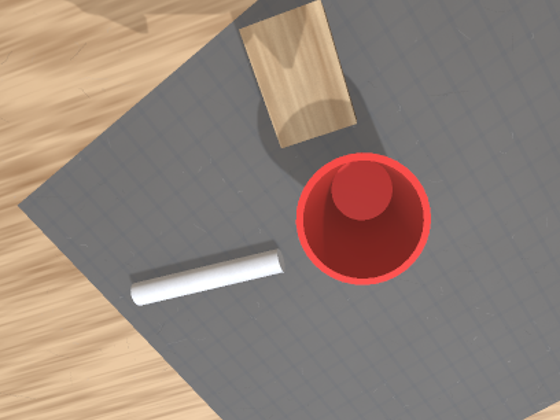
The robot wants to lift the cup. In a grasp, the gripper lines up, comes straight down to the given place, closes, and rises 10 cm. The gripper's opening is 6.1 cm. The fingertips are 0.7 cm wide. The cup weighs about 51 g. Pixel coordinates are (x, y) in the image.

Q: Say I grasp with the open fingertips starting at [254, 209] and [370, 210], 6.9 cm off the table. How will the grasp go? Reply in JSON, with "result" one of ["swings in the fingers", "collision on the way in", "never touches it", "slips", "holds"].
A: {"result": "holds"}
